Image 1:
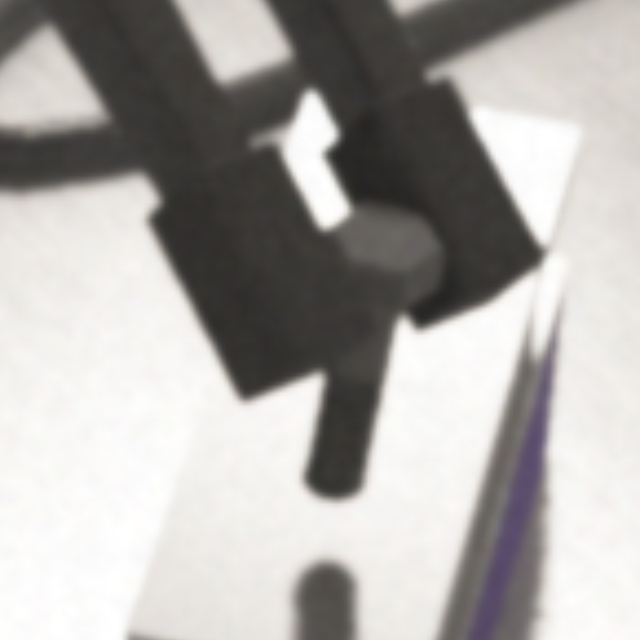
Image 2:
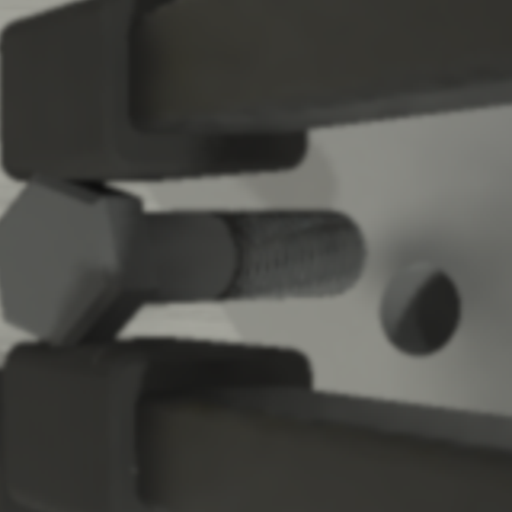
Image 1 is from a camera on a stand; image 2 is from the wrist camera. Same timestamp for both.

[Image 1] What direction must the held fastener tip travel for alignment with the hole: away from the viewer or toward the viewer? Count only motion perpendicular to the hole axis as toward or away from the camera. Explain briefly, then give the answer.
Image 1: leading end at (333, 481), hole at (334, 478)
Image 2: leading end at (332, 252), hole at (419, 310)
Let g be the gap along the axis, d the offset away from image 1's camera, and s the offset to the right in image 1
s ≈ 0.0 mm
In image 1 it looks -0.3 mm out along the axis: 0.7 g + 0.71 d = -0.3
In image 2 it looks 6.3 mm out along the axis: 0.5 g - 0.72 d + 0.48 s = 6.3
Solving: g = 5.0 mm, d = -5.3 mm
Answer: Away
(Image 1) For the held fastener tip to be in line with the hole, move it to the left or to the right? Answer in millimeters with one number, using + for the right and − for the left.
0.0
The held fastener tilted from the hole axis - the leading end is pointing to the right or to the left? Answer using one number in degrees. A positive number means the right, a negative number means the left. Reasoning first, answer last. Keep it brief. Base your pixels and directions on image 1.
Leading end at (333, 481)
20 mm back along its center line: (368, 316)
If it were straight, that would be at (342, 320)
The difference has a component of 25.5 px to the right
At about 11.49 px/mm, that's 25.5 / 11.49 = 2.2 mm
Its tail end leans asin(2.2 / 20) = 6° that way, so its leading end points to the left
Answer: -6
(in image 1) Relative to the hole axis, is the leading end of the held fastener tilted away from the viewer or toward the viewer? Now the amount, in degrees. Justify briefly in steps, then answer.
If it were straight, the held fastener would be seen about 45° from end-on
It's seen about 48° from end-on
Its tail end leans 48 - 45 = 3° away from the viewer, so its leading end points toward the viewer
Answer: Toward, 3°
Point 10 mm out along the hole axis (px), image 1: (338, 400)
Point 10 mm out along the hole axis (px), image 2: (341, 298)
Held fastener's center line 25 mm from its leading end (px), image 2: (93, 259)
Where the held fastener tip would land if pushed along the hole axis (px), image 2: (371, 259)
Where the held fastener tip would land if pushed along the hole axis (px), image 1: (331, 520)
